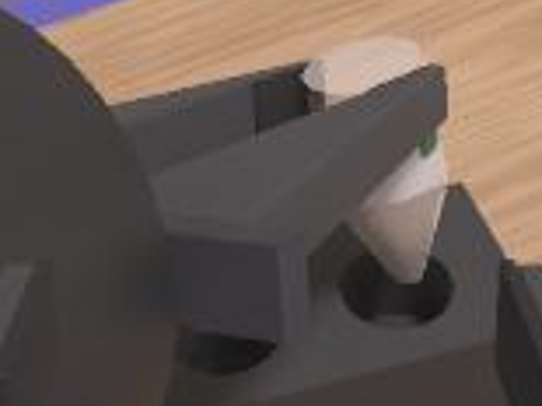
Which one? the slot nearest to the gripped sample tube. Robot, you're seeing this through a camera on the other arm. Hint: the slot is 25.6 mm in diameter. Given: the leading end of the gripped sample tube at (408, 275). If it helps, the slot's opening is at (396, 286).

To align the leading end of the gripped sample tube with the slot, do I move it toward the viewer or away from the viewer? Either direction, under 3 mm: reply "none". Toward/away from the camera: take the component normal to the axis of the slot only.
none

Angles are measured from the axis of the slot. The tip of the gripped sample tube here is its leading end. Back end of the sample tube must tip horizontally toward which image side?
Right
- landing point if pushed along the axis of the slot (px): (408, 293)
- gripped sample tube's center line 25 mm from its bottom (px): (387, 179)
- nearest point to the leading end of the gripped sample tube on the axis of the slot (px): (397, 269)
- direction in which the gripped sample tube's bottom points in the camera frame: [0.22, 0.84, 0.49]
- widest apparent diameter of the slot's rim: 114 px
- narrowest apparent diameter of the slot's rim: 83 px
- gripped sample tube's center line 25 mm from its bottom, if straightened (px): (411, 193)
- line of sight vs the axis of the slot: 43°

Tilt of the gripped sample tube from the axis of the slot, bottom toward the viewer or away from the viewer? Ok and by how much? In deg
13° toward

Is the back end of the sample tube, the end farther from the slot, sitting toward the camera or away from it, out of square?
Away from it
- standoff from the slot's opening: 5.6 mm
